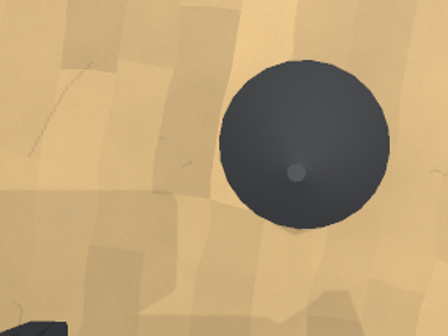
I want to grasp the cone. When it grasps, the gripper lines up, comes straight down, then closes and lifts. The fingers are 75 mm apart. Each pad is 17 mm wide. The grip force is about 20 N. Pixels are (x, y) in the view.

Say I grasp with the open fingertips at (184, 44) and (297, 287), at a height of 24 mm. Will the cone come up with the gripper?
No
